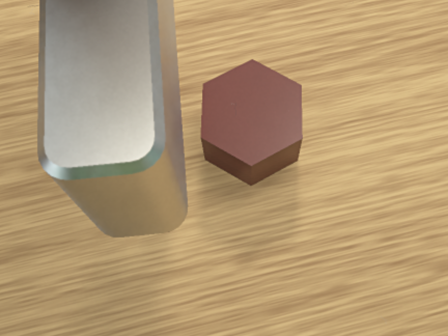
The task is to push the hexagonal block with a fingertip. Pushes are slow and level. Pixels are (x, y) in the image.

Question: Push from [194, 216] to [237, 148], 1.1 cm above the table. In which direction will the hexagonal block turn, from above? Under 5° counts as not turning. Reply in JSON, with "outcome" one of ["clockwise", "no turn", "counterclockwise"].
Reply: {"outcome": "no turn"}
